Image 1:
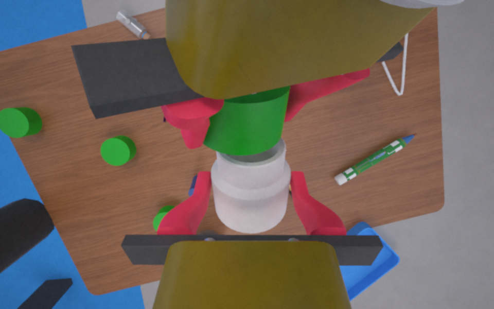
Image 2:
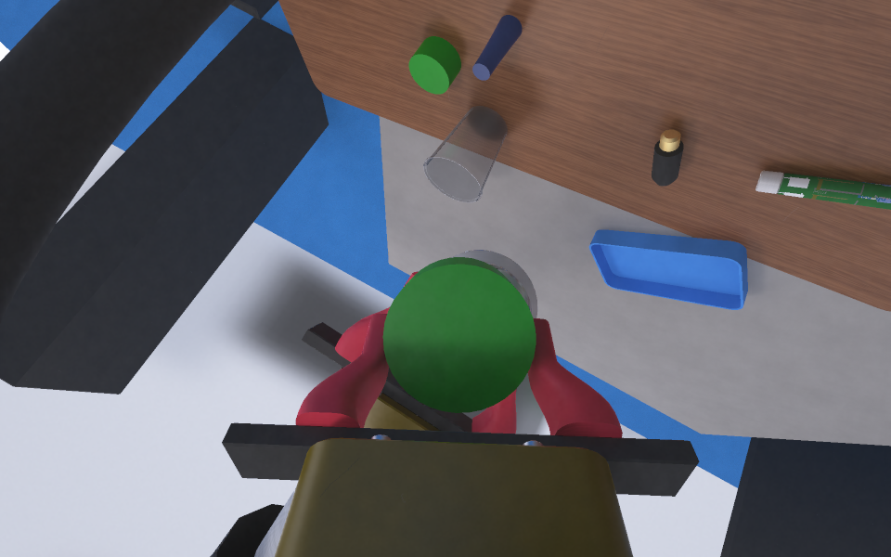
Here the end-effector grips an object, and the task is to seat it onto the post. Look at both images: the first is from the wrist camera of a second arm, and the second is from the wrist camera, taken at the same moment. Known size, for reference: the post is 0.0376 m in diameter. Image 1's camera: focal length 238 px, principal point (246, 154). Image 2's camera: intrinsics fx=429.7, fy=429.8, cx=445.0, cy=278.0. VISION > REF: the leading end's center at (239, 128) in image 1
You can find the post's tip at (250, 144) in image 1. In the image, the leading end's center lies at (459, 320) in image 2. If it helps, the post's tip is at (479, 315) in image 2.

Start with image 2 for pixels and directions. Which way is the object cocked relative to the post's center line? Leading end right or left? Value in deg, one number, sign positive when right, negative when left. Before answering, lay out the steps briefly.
Leading end at (459, 320)
20 mm back along its center line: (459, 335)
If it were straight, that would be at (456, 332)
The difference has a component of 2.6 px right
At about 3.48 px/mm, that's 2.6 / 3.48 = 0.7 mm
Its back end leans asin(0.7 / 20) = 2° that way, so its leading end points left
So: -2
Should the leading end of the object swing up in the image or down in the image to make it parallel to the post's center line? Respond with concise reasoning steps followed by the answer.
Leading end at (459, 320)
20 mm back along its center line: (459, 335)
If it were straight, that would be at (456, 332)
The difference has a component of 3.7 px down in the image
At about 3.44 px/mm, that's 3.7 / 3.44 = 1.1 mm
Its back end leans asin(1.1 / 20) = 3° that way, so its leading end points up in the image
So: Down
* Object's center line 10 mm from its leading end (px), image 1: (239, 110)
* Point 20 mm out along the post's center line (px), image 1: (250, 110)
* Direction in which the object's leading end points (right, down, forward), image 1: [-0.05, 0.77, 0.64]
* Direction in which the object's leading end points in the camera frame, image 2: [0.03, -0.13, 0.99]
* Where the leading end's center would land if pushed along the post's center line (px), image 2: (460, 314)
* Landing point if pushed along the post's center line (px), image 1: (239, 148)
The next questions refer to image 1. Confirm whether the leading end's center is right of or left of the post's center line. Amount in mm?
6.0 mm left
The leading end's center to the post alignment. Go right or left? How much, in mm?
6.0 mm right
